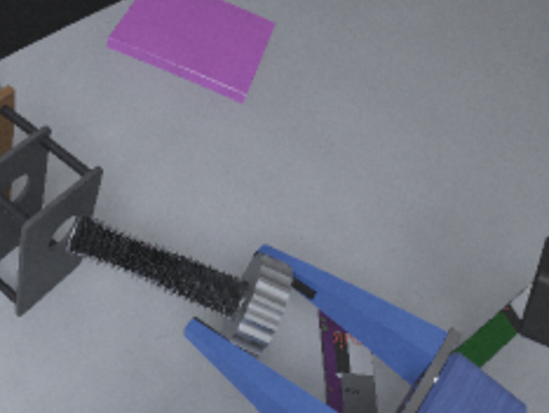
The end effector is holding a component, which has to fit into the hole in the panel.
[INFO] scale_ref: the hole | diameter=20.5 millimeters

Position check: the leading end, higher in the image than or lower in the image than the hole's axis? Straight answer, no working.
Higher
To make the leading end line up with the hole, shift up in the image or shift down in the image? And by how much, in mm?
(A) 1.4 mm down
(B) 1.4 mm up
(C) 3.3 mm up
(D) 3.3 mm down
D
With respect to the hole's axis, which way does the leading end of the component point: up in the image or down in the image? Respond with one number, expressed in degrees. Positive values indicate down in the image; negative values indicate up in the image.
19
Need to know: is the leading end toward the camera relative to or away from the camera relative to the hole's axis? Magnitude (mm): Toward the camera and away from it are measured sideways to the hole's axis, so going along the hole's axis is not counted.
Hard to tell from this view: somewhere between 15.0 mm toward and 0.0 mm. A closer look or another angle would help.
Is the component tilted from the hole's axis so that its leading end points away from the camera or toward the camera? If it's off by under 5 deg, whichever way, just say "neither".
Toward
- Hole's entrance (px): [64, 233]
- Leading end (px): [73, 231]
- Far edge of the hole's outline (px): [69, 237]
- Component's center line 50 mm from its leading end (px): [177, 274]
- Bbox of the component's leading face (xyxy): [65, 212, 81, 250]
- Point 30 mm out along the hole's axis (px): [113, 275]
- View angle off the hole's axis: 72 deg
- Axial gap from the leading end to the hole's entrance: 3.5 mm
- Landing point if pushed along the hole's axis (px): [67, 226]
